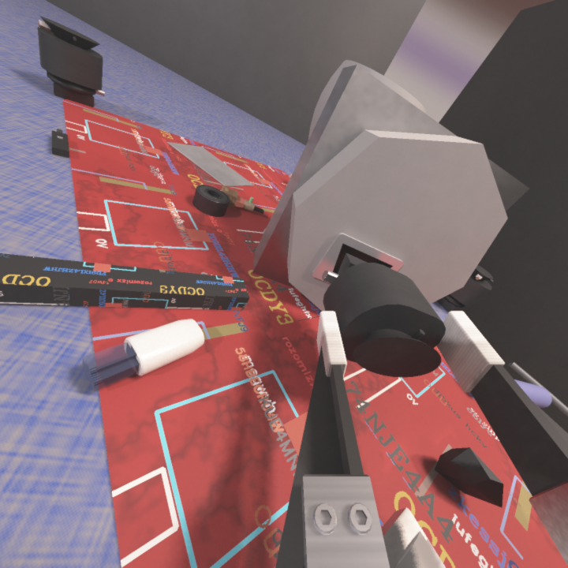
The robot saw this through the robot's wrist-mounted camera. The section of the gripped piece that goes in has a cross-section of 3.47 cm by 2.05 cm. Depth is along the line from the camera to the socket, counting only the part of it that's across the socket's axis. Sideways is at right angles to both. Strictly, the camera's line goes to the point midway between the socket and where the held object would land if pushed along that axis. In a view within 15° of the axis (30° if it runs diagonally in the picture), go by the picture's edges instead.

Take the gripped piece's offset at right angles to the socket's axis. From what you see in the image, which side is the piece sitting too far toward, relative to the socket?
The left
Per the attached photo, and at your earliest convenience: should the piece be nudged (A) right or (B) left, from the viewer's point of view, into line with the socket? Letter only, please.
A
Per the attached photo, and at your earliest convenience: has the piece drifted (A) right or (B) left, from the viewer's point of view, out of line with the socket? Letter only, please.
B
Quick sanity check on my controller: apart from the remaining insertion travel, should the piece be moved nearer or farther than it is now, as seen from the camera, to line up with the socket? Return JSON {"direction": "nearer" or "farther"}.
{"direction": "farther"}
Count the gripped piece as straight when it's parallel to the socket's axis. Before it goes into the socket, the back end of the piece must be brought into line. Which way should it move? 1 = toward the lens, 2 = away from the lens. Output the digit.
1
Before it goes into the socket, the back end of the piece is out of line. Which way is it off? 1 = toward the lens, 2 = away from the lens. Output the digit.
2
